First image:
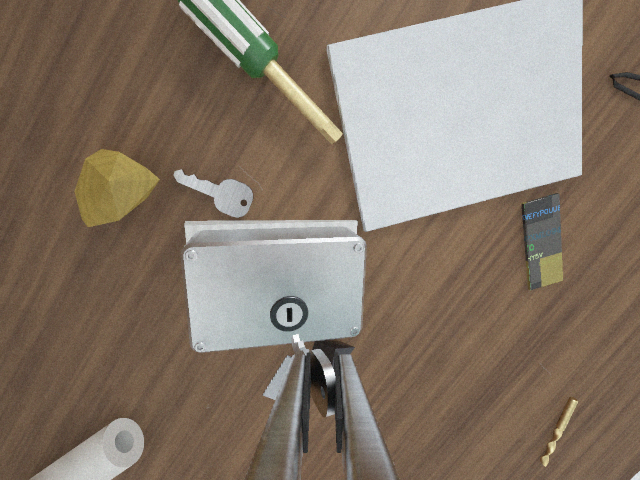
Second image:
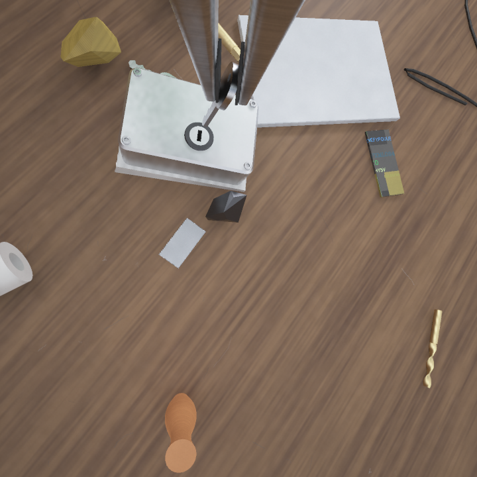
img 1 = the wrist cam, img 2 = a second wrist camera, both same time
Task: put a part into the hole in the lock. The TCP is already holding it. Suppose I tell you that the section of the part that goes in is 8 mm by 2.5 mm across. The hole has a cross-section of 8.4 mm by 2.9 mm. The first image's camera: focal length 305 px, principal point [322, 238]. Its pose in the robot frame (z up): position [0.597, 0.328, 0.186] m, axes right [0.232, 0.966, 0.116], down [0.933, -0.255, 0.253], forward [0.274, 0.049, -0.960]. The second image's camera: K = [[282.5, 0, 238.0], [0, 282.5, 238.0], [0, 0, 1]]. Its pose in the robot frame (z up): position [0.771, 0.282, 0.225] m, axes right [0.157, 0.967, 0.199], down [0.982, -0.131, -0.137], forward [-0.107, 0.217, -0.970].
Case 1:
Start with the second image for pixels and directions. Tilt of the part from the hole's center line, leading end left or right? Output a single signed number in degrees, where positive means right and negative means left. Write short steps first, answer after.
Leading end at [204, 123]
30 mm back along its center line: [223, 92]
If it were straight, that would be at [213, 94]
The difference has a component of 9.0 px right
At about 1.93 px/mm, that's 9.0 / 1.93 = 4.7 mm
Its tail end leans asin(4.7 / 30) = 9° that way, so its leading end points left
=> -9
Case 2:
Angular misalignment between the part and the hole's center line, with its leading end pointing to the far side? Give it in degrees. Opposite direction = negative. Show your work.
Leading end at [204, 123]
30 mm back along its center line: [223, 92]
If it were straight, that would be at [213, 94]
The difference has a component of 6.4 px to the far side
At about 1.66 px/mm, that's 6.4 / 1.66 = 3.9 mm
Its tail end leans asin(3.9 / 30) = 7° that way, so its leading end points to the near side
=> -7
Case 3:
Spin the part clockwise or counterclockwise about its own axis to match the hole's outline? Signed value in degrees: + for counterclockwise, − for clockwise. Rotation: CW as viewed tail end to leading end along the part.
0
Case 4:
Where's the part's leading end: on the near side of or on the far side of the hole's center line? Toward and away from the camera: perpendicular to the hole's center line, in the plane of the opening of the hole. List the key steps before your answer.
The second image: leading end at [204, 123], hole at [199, 135]
The first image: leading end at [293, 339], hole at [289, 314]
Let g be the gap along the axis, d the offset away from the second image's camera, and s the offset to the right in the second image
s ≈ 0.4 mm
In the second image it looks 7.9 mm out along the axis: 0.48 g + 0.88 d = 7.9
In the first image it looks 11.4 mm out along the axis: 0.49 g - 0.82 d + 0.3 s = 11.4
Solving: g = 19.9 mm, d = -1.9 mm
=> near side
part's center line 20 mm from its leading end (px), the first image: [307, 360]
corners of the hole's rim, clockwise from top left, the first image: [286, 307], [292, 307], [292, 321], [286, 322]
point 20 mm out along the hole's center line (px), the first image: [293, 335]
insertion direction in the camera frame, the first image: [-0.20, -0.25, 0.95]
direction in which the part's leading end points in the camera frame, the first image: [-0.37, -0.14, 0.92]
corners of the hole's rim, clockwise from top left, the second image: [198, 129], [202, 130], [200, 141], [196, 140]
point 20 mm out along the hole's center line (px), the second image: [204, 120]
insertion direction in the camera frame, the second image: [-0.28, 0.13, 0.95]
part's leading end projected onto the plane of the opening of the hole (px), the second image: [199, 138]
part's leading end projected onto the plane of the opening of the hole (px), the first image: [289, 318]
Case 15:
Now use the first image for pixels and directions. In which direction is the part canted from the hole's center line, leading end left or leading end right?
left
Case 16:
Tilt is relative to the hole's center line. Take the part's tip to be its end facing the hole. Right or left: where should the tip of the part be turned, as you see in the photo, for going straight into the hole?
right
